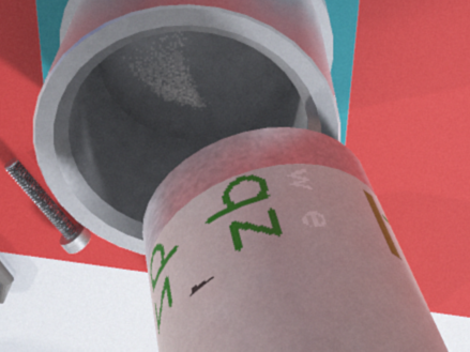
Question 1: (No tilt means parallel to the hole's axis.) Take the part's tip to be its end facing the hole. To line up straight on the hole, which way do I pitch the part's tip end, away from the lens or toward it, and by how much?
Away from the lens, 7.7°

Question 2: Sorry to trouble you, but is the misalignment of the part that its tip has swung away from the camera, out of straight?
No

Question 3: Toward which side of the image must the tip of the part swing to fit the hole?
Right

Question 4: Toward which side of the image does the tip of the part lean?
Left

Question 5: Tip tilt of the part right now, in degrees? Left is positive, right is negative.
+11.7°

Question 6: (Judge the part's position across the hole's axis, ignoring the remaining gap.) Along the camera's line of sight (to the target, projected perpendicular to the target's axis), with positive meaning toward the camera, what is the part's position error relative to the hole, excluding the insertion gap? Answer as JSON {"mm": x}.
{"mm": -9}

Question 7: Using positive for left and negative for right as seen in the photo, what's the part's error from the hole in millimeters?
-11 mm
